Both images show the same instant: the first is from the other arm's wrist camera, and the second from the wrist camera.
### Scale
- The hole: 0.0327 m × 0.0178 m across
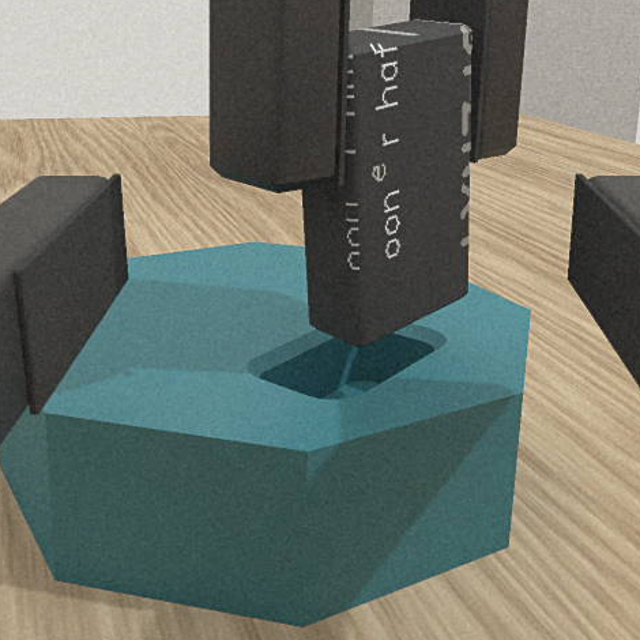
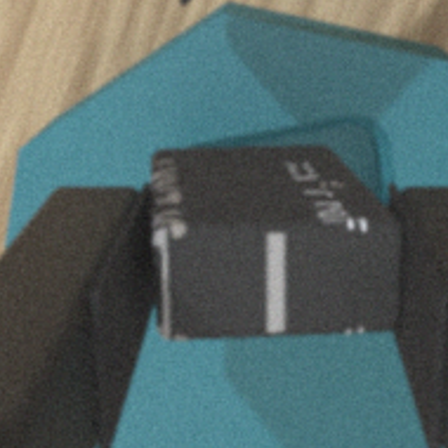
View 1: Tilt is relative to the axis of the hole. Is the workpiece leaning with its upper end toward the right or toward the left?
Its upper end is leaning toward the left.
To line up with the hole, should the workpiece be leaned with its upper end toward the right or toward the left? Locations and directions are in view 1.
Its upper end should be leaned toward the right.
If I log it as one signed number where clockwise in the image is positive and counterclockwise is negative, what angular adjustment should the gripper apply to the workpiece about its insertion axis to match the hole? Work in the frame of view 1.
-11°
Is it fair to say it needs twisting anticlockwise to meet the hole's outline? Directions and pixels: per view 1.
Yes
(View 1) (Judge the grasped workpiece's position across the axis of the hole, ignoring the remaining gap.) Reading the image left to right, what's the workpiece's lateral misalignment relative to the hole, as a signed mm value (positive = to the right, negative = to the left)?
+6.5 mm
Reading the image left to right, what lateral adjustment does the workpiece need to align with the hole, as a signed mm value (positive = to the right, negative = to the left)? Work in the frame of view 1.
-6.5 mm
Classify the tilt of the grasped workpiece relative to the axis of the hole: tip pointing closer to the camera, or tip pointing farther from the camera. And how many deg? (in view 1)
Farther, 6 degrees
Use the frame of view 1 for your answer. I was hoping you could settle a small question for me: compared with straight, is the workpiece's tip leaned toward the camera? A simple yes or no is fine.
No
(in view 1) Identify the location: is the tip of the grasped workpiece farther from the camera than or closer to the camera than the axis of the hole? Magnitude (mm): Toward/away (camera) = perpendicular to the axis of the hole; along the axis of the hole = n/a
Farther, 2.6 mm
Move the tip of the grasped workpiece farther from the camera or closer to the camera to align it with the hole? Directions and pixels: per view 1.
Closer
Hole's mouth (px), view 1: (351, 351)
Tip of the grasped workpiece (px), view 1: (390, 311)
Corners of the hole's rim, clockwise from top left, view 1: (248, 367), (362, 314), (443, 336), (337, 399)
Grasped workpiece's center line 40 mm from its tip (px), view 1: (386, 80)
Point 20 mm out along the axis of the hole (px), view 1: (355, 239)
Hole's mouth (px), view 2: (283, 195)
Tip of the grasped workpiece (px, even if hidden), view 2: (243, 187)
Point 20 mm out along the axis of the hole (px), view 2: (285, 230)
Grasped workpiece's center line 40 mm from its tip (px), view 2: (274, 263)
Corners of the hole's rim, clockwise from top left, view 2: (173, 160), (375, 123), (391, 229), (195, 264)
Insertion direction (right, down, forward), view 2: [0.00, -0.30, 0.95]
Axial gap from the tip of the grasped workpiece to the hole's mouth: 6.7 mm
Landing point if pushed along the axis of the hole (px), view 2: (244, 177)
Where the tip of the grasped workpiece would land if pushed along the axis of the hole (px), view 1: (389, 347)
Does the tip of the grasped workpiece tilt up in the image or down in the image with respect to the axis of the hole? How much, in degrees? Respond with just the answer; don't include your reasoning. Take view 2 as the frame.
Down, 1 degree
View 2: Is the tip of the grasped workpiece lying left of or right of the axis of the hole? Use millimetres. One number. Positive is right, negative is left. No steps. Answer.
-6.3
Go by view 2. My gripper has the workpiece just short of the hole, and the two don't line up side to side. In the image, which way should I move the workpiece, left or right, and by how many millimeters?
Right, 6.3 mm
